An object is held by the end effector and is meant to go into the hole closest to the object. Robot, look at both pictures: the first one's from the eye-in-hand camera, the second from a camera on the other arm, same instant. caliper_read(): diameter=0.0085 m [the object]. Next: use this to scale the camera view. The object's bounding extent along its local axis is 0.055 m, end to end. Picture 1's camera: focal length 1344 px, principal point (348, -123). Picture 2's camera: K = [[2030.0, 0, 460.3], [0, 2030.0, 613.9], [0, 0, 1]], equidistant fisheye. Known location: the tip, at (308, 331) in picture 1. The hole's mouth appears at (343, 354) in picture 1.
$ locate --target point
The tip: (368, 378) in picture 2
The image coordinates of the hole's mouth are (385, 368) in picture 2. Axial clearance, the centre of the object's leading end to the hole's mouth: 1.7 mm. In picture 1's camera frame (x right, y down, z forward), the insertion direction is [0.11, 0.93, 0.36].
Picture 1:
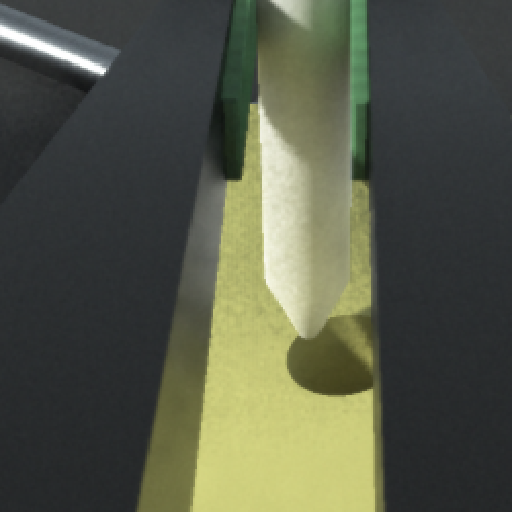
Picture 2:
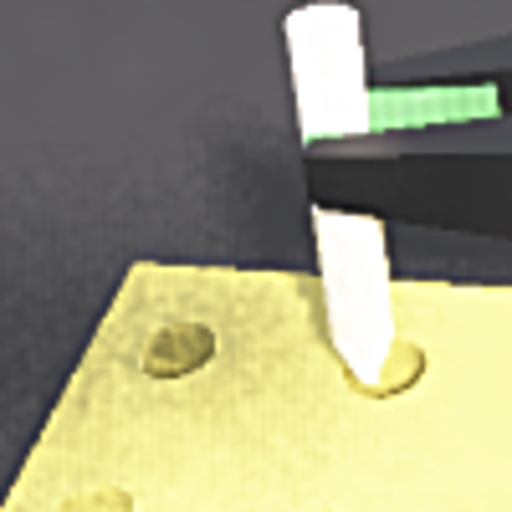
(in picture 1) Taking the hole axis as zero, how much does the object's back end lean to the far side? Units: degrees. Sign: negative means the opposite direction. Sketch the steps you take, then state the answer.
If it were straight, the object would be seen about 51° from end-on
It's seen about 46° from end-on
Its back end leans 51 - 46 = 5° to the near side, so its tip points to the far side
Answer: -5
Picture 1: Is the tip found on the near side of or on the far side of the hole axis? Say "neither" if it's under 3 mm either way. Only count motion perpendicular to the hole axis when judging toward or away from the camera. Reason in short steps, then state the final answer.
Picture 1: tip at (308, 331), hole at (343, 354)
Picture 2: tip at (368, 378), hole at (385, 368)
Let g be the gap along the axis, d the offset away from picture 1's camera, and s the offset to the right in picture 1
s ≈ -3.1 mm
In picture 1 it looks 2.7 mm out along the axis: 0.76 g + 0.65 d + 0.01 s = 2.7
In picture 2 it looks -2.6 mm across the axis (right is positive): -0.99 d + 0.11 s = -2.6
Solving: g = 1.6 mm, d = 2.3 mm
Answer: neither
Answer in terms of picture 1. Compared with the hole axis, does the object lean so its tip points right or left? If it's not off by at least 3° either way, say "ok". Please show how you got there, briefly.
Tip at (308, 331)
30 mm back along its center line: (304, 83)
If it were straight, that would be at (269, 71)
The difference has a component of 33.1 px right
At about 10.85 px/mm, that's 33.1 / 10.85 = 3.1 mm
Its back end leans asin(3.1 / 30) = 6° that way, so its tip points left
Answer: left
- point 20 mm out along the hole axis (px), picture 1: (320, 185)
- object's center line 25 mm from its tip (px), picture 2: (348, 227)
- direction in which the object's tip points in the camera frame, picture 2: [0.07, 0.70, 0.71]
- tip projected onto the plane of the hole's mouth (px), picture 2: (370, 386)
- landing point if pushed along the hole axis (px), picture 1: (310, 344)
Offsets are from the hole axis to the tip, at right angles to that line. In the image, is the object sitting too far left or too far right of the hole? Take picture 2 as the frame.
Left
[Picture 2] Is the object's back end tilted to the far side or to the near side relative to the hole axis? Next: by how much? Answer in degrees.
5° to the far side
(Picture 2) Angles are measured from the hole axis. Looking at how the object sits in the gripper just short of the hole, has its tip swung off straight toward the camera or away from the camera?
Its tip has swung 5° toward the camera.
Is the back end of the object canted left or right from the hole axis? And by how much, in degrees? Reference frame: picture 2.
6° right
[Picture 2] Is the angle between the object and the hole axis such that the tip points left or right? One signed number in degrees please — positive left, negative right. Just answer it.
6
